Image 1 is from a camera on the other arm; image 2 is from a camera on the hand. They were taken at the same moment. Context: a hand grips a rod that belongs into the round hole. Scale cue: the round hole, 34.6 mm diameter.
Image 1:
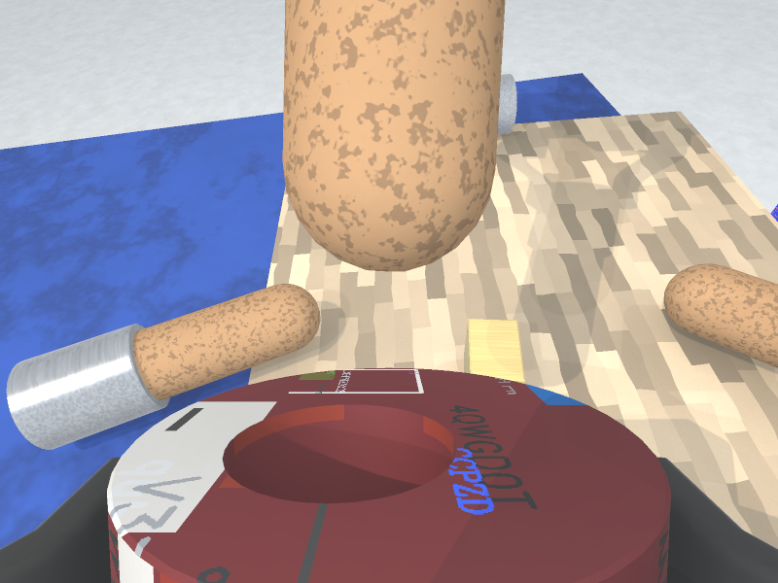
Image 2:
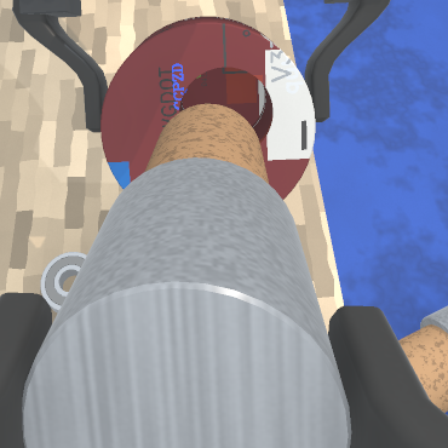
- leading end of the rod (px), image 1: x=385, y=270
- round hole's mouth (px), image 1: x=342, y=441
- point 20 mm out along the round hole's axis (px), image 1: x=341, y=311
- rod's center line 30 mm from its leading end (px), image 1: x=392, y=68
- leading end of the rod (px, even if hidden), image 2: x=209, y=141
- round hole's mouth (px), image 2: x=226, y=113
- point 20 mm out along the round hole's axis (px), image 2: x=228, y=128
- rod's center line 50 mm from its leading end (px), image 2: x=204, y=201
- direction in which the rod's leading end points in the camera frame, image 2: [0.05, -0.20, 0.98]
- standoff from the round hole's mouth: 26.1 mm
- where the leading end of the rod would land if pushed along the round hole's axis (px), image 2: x=208, y=121
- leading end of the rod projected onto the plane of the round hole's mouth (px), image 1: x=385, y=434
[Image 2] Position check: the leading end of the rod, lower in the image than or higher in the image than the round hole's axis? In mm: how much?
lower, 2.9 mm
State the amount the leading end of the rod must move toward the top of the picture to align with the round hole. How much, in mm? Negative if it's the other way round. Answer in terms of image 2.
2.9
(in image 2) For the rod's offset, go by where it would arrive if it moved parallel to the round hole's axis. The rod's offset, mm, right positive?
-6.4 mm
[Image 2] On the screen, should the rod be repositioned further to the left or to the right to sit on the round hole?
It should be repositioned further to the right.
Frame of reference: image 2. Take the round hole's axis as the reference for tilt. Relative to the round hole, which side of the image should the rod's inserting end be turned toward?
Left
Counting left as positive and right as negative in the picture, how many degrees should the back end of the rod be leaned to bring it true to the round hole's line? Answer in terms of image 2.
-2°
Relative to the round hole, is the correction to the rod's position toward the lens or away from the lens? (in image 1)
Toward the lens
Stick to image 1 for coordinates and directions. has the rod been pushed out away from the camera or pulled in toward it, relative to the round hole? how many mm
pushed out away from the camera, 2.2 mm
